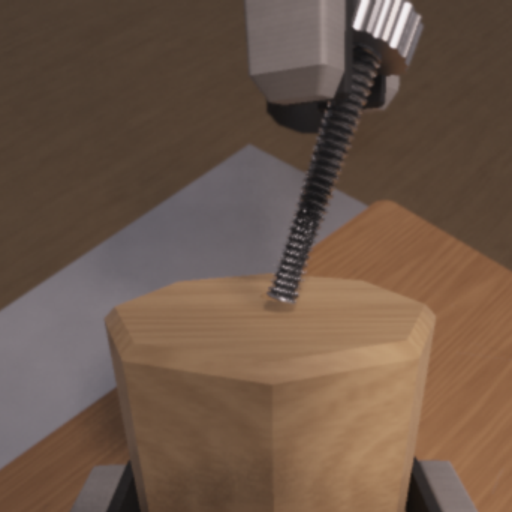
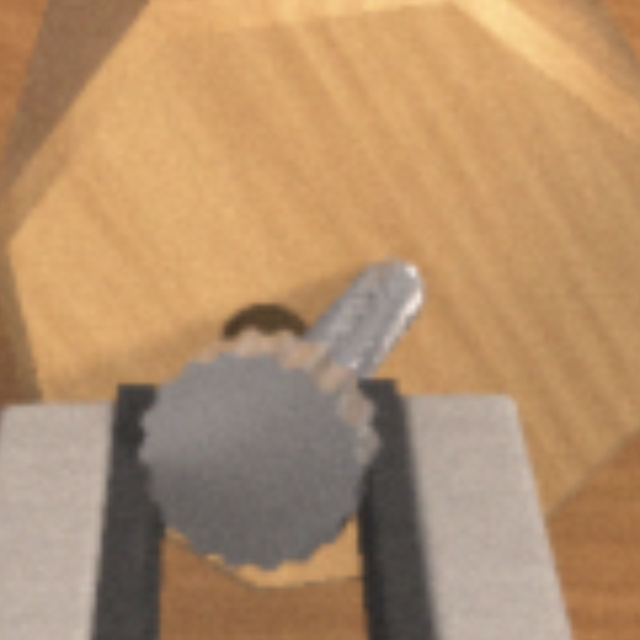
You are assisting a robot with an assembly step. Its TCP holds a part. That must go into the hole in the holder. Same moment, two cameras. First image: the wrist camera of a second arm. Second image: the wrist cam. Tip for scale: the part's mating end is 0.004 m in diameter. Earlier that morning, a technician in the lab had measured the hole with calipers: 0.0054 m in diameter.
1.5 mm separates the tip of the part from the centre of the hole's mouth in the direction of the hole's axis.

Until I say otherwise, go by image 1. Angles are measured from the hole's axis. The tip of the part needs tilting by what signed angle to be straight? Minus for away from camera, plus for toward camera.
-8°
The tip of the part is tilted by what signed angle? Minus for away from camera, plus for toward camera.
+8°
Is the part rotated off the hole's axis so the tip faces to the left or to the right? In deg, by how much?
Left, 20 degrees
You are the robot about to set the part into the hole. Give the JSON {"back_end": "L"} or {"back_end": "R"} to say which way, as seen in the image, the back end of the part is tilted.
{"back_end": "R"}
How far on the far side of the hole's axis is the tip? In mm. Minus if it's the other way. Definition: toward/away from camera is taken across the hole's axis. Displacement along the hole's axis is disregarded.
-8.3
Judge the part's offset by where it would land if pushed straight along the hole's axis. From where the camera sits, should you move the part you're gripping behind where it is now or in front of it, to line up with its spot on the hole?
Behind
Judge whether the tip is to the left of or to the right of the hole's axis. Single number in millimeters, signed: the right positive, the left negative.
0.1
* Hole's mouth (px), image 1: [279, 295]
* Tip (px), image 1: [280, 300]
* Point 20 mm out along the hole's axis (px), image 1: [278, 121]
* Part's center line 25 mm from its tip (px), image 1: [360, 62]
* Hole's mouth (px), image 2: [265, 343]
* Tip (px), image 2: [391, 291]
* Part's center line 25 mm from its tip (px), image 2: [276, 429]
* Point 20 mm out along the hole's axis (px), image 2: [271, 547]
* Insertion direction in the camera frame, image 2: [-0.03, -0.49, 0.87]
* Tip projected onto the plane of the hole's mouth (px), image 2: [389, 279]
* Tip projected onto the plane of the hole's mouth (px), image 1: [280, 312]
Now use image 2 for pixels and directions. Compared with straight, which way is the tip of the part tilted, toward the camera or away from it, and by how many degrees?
Away from the camera, 15°
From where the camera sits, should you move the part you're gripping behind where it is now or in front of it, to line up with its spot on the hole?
Behind
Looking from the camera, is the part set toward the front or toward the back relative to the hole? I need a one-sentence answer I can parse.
It is set toward the front.
